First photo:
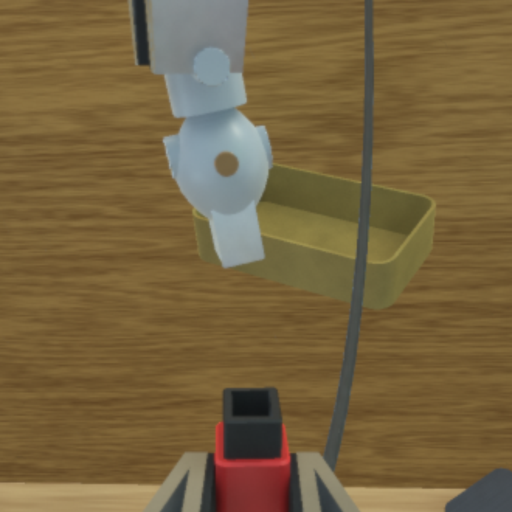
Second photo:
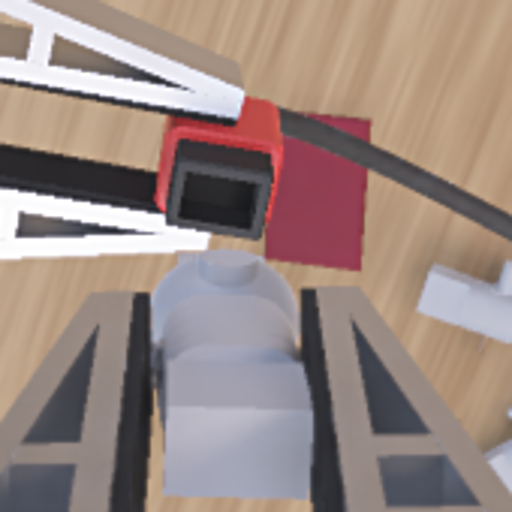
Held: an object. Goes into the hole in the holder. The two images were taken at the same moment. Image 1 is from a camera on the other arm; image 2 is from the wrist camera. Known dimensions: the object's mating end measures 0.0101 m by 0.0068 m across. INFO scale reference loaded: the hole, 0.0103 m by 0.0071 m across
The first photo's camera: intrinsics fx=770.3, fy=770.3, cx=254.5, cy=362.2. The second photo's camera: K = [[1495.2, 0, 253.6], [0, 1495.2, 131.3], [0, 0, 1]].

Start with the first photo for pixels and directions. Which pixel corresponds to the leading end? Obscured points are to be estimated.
(239, 255)

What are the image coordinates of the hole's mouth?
(251, 403)

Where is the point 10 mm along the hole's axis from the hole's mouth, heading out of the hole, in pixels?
(251, 352)

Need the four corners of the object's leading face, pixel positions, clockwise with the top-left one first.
(217, 253), (253, 244), (263, 259), (224, 268)

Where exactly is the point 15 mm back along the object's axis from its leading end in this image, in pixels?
(221, 165)

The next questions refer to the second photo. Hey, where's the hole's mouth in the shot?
(219, 201)

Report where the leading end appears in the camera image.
(219, 280)

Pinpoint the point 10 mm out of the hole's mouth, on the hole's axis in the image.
(219, 232)

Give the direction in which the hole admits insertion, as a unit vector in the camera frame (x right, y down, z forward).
[-0.02, -0.37, 0.93]

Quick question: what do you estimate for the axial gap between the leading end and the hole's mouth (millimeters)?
27.5

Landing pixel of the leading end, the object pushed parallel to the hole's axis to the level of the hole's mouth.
(218, 187)

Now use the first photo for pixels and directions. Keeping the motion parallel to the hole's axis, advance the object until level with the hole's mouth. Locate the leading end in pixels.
(240, 404)

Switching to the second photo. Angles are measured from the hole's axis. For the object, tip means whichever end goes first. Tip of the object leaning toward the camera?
No

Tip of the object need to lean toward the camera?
Yes

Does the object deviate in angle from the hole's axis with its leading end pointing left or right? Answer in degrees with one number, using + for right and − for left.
-2

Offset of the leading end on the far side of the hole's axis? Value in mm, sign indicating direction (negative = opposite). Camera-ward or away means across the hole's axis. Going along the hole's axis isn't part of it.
-2.0

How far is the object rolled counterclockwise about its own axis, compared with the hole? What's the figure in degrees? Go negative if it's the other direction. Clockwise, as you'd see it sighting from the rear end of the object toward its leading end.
7

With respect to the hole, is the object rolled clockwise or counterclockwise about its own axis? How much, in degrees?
7 degrees counterclockwise
